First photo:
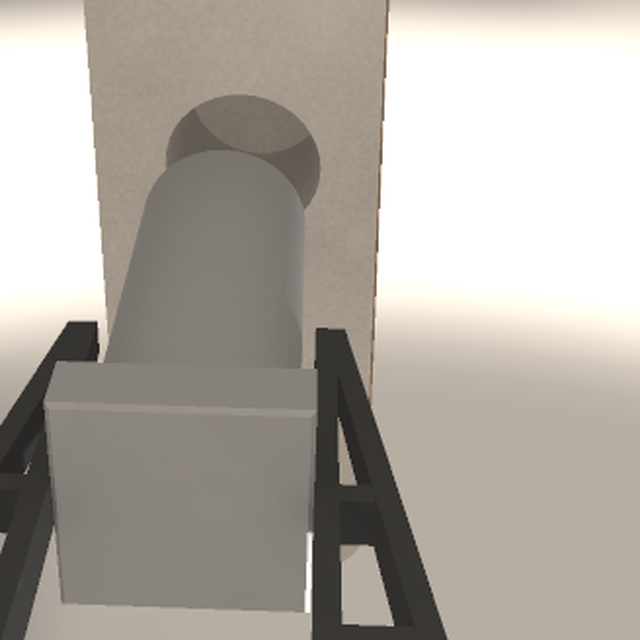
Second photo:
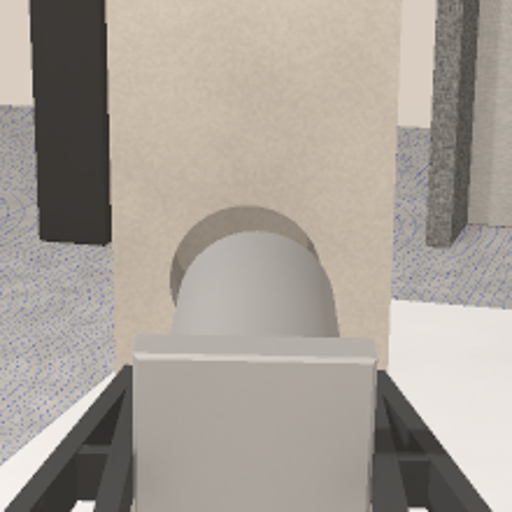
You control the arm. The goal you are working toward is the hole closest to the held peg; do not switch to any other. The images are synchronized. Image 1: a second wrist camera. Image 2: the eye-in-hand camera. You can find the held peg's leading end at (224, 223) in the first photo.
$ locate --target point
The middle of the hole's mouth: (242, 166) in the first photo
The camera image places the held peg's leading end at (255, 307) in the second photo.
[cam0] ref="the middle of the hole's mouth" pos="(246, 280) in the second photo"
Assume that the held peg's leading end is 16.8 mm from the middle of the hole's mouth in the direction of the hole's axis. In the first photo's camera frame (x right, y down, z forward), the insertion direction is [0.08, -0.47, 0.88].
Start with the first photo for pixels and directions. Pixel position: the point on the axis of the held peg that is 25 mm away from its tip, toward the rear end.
(210, 320)

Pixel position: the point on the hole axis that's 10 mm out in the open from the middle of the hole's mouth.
(235, 197)

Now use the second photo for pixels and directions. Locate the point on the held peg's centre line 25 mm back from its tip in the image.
(254, 363)

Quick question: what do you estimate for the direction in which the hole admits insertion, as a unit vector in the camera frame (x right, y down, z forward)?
[-0.02, -0.34, 0.94]

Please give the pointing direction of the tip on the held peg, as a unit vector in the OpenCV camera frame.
[0.02, -0.35, 0.94]

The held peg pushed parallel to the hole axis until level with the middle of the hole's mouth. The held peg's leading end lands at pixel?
(252, 276)

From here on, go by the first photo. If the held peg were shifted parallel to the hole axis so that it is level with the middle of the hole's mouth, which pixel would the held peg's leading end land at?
(236, 170)

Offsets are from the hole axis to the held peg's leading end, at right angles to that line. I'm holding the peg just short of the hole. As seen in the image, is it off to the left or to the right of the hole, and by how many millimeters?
To the left, 1 mm

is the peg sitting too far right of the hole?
no

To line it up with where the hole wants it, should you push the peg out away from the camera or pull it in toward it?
Pull in

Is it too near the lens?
No

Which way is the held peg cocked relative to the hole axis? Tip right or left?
left

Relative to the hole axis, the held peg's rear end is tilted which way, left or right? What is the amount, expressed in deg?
2 degrees right

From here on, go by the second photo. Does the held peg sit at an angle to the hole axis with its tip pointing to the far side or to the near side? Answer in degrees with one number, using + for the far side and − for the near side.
0
